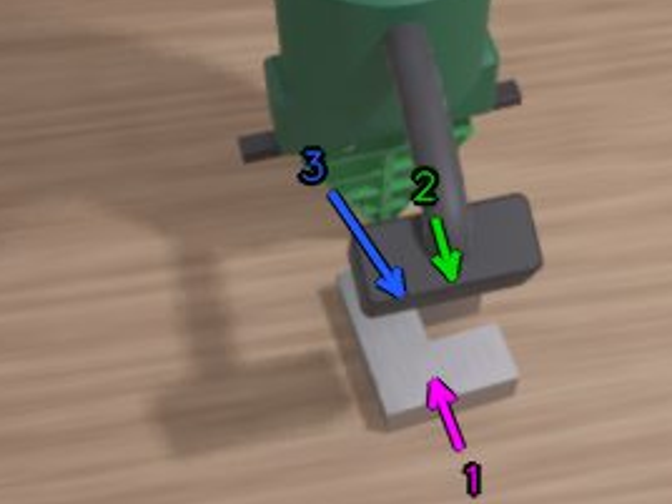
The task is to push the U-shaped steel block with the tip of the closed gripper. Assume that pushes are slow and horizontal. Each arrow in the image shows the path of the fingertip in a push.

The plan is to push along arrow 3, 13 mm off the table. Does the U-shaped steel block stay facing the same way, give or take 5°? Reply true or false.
true
